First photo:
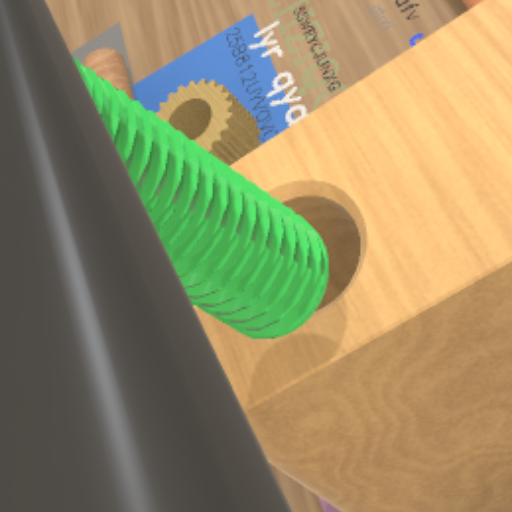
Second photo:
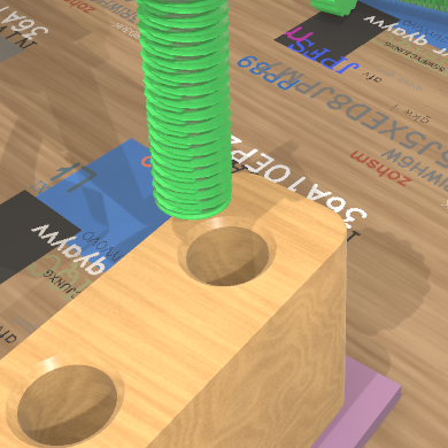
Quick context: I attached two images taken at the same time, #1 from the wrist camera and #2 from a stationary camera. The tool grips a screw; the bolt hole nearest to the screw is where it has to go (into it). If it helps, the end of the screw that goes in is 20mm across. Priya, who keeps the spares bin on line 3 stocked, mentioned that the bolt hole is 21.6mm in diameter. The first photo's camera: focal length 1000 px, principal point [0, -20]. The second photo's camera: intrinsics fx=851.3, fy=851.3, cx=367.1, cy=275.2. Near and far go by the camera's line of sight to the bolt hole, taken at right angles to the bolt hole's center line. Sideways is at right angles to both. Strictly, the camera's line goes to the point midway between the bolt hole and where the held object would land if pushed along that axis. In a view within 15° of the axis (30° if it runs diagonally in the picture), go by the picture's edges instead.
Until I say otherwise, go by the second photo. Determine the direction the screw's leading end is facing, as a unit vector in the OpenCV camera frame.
[-0.09, 0.73, 0.67]

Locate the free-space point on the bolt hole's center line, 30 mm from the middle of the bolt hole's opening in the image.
[215, 160]

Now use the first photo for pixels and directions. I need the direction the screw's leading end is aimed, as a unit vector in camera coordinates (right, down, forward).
[0.72, 0.52, 0.47]

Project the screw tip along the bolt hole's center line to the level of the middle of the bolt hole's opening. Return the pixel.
[310, 308]

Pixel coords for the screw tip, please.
[275, 277]

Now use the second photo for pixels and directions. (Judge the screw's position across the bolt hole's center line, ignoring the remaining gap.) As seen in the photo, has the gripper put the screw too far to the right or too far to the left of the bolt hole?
It has put it too far to the left.

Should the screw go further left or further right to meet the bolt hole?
right

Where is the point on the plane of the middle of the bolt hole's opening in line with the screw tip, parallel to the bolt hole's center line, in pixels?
[198, 229]

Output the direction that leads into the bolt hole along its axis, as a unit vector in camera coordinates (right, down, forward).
[-0.03, 0.67, 0.74]

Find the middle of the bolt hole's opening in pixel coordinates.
[227, 250]

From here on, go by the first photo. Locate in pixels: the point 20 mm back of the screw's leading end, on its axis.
[193, 224]

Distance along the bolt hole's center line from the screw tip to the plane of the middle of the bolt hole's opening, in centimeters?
1.12 cm

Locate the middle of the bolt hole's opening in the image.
[293, 248]

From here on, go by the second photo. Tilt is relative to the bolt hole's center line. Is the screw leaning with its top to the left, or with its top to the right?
Top to the right

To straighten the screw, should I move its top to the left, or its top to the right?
Top to the left

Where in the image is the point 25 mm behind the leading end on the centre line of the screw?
[188, 113]

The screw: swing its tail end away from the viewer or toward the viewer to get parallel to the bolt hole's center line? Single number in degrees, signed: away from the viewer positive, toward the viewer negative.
-4

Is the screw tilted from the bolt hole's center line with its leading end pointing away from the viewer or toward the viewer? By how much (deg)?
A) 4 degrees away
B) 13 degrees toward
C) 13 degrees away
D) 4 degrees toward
D

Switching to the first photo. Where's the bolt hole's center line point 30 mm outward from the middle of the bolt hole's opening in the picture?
[197, 160]

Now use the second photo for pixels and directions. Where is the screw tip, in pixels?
[193, 197]

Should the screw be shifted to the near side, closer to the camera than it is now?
Yes

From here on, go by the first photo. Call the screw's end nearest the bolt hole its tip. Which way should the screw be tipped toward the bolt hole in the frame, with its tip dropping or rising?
dropping

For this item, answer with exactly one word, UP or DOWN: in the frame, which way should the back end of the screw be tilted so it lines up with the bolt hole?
UP

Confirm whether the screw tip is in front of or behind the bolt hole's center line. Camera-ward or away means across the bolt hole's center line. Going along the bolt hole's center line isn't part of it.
In front
